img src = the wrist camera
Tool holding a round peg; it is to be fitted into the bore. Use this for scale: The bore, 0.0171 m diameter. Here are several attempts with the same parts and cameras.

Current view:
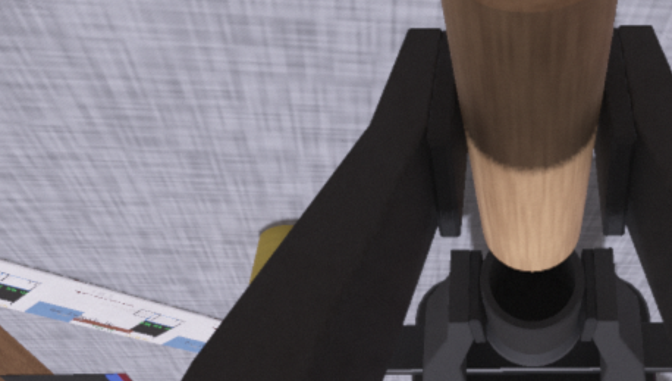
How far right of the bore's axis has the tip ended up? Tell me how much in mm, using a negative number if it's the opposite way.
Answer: 0.0
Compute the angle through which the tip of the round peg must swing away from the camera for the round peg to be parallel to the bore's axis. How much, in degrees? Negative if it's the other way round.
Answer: 0
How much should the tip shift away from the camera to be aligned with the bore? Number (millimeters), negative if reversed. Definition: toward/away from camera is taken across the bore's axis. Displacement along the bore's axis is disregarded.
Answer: 0.0
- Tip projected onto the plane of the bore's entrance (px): (532, 277)
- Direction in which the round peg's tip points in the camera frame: [0.03, 0.48, 0.88]

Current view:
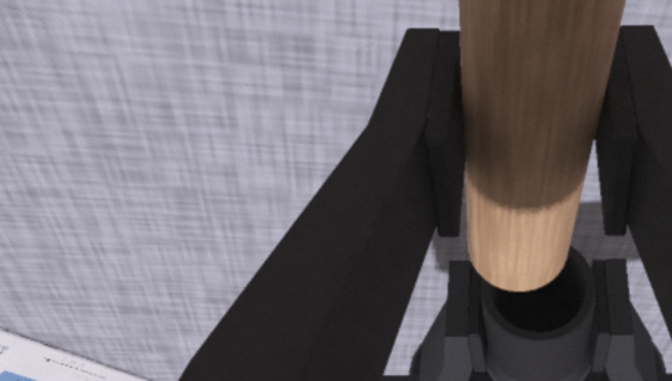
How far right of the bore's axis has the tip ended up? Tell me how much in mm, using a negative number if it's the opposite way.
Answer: -3.2
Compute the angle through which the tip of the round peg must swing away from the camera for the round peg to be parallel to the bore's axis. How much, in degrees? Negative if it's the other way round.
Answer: -3
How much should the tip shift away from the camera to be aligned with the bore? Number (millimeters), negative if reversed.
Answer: 1.8
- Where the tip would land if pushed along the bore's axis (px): (520, 295)
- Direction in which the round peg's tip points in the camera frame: [-0.03, 0.57, 0.82]

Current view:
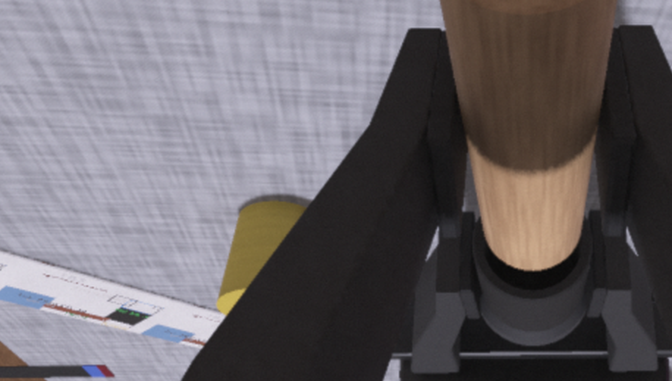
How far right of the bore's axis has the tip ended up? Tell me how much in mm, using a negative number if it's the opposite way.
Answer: 0.0
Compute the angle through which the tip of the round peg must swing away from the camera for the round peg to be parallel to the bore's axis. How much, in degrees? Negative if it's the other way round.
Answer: 0
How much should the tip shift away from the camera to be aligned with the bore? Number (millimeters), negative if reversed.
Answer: 0.0
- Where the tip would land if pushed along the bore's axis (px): (532, 241)
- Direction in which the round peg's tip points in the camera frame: [0.03, 0.47, 0.88]
